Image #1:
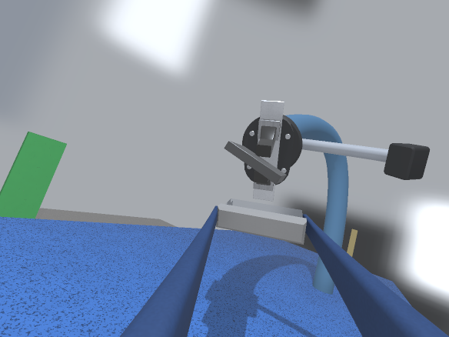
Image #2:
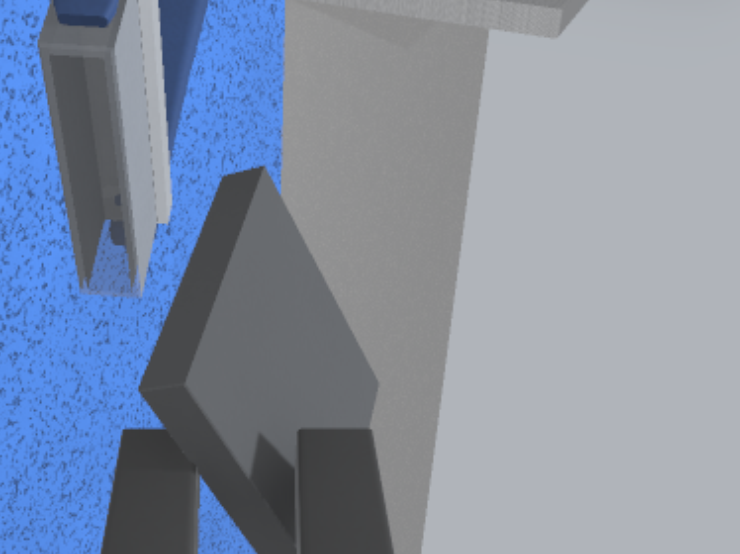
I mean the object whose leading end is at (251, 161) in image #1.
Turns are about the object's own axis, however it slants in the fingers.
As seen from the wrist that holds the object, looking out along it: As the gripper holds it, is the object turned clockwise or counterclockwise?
counterclockwise

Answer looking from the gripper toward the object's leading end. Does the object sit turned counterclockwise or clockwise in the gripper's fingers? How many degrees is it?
counterclockwise, 26°

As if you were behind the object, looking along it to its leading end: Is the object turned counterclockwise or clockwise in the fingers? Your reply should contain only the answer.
counterclockwise

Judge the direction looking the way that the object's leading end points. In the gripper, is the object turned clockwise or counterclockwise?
counterclockwise
